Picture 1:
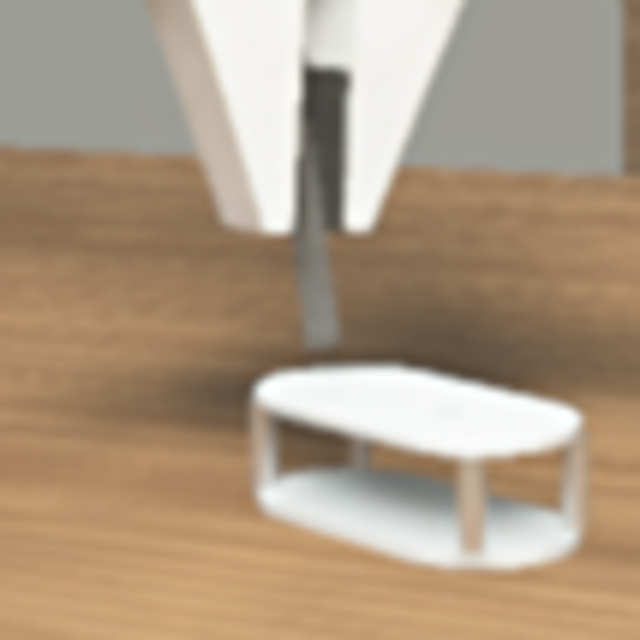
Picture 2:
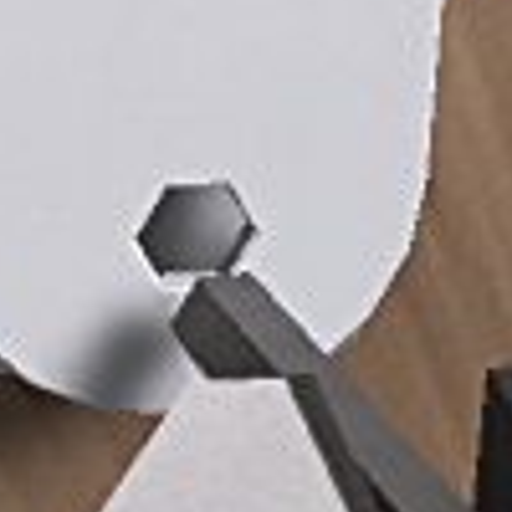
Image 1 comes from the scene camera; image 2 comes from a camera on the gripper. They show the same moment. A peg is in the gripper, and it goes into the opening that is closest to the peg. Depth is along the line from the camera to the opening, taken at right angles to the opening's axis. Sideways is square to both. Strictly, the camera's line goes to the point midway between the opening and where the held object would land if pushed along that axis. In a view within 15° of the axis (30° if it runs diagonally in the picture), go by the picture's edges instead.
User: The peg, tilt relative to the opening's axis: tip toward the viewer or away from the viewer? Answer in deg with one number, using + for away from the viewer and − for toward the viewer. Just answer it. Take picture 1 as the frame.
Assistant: 4
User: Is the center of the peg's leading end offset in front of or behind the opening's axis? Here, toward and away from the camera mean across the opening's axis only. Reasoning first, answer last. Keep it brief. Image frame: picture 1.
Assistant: Picture 1: tip at (322, 343), opening at (332, 383)
Picture 2: tip at (220, 316), opening at (195, 238)
Let g be the gap along the axis, d the offset away from picture 1's camera, and s the offset to the right in picture 1
s ≈ -1.7 mm
In picture 1 it looks 7.7 mm out along the axis: 0.98 g + 0.19 d = 7.7
In picture 2 it looks -1.1 mm across the axis (right is positive): -0.9 d - 0.44 s = -1.1
Solving: g = 7.5 mm, d = 2.1 mm
Answer: behind
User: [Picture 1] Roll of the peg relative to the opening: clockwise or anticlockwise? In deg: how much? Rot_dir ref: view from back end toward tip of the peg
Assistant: 0 deg
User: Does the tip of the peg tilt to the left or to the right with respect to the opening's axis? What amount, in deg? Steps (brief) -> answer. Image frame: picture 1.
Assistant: Tip at (322, 343)
30 mm back along its center line: (301, 190)
If it were straight, that would be at (319, 187)
The difference has a component of 17.8 px to the left
At about 5.36 px/mm, that's 17.8 / 5.36 = 3.3 mm
Its back end leans asin(3.3 / 30) = 6° that way, so its tip points to the right
Answer: 6 deg right
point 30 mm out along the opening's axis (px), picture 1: (329, 227)
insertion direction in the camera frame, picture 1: [0.01, 0.99, 0.11]
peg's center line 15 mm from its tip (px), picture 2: (307, 419)
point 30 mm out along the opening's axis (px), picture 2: (308, 438)
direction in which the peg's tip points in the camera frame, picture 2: [-0.22, -0.44, 0.87]
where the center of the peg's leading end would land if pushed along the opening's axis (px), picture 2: (197, 273)
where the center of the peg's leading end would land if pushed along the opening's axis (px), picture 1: (323, 382)
